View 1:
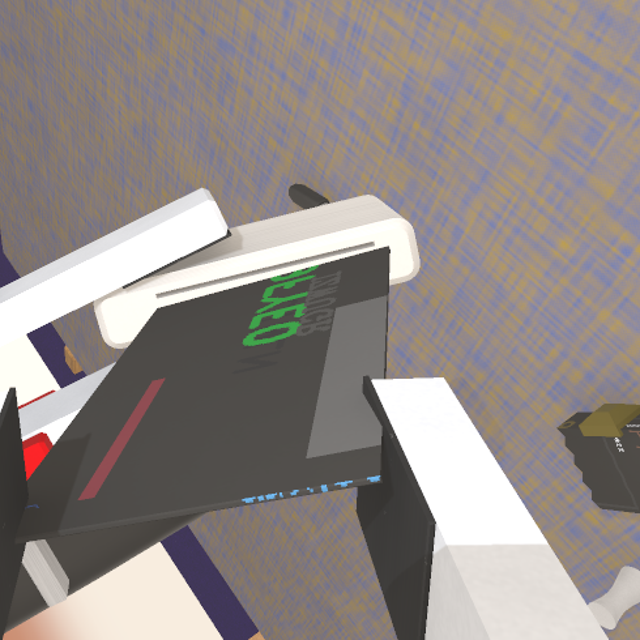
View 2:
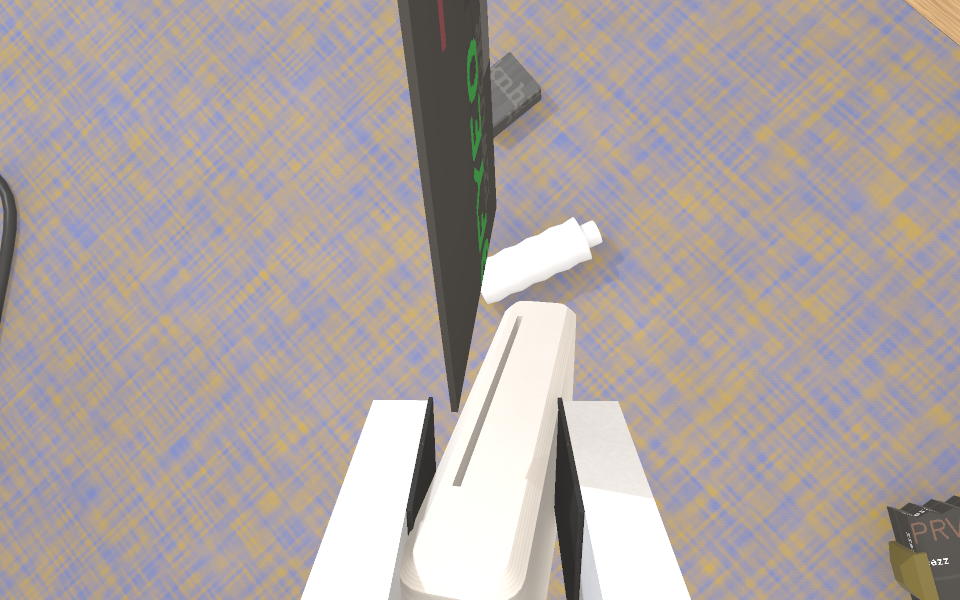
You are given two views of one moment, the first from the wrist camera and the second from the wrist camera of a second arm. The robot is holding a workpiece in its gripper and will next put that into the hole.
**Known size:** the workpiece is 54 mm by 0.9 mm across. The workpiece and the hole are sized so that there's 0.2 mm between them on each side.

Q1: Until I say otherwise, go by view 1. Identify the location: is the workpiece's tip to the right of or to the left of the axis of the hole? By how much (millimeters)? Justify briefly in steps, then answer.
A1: Leading end at (267, 280), hole at (263, 270)
Gap along the axis ≈ 18.2 mm
Pushed straight in, it lands at (261, 260)
Its miss has a component of 2.4 px left
Scale that way ≈ 4.13 px/mm
Offset = 2.4 / 4.13 = 0.6 mm
=> 0.6 mm left
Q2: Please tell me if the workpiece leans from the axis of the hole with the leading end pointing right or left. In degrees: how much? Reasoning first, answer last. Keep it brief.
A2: Leading end at (267, 280)
50 mm back along its center line: (221, 382)
If it were straight, that would be at (293, 363)
The difference has a component of 70.3 px left
At about 6.23 px/mm, that's 70.3 / 6.23 = 11.3 mm
Its back end leans asin(11.3 / 50) = 13° that way, so its leading end points right
=> 13° right
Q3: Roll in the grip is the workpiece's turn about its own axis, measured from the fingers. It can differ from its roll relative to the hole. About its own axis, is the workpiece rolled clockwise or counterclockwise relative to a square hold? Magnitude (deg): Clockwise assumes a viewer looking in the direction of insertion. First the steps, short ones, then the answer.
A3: Across its leading end, its midline runs from (163, 308) to (383, 249)
Square in the fingers, that would run from (156, 274) to (388, 286)
So it's rolled about 19° counterclockwise
=> 19° counterclockwise
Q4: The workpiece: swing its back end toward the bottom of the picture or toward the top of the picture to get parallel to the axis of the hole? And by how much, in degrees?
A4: 5° up
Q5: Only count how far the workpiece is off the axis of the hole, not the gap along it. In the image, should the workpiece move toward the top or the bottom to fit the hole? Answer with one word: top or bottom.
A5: bottom
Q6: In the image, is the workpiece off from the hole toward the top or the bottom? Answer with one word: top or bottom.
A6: top
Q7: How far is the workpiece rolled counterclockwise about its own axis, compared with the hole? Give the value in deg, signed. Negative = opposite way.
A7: 6
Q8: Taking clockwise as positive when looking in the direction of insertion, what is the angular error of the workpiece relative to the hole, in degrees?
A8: -6°
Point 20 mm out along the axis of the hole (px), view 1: (270, 293)
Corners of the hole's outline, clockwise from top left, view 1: (159, 293), (369, 242), (370, 247), (160, 297)
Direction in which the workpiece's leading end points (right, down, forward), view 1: [0.26, -0.30, 0.92]
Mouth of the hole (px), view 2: (495, 382)
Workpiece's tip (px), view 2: (478, 289)
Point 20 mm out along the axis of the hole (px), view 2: (493, 281)
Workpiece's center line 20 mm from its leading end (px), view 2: (470, 184)
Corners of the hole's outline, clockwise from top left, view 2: (516, 318), (522, 318), (462, 481), (453, 480)
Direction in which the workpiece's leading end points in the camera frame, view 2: [0.06, 0.78, 0.63]
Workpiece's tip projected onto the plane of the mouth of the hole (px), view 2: (481, 381)
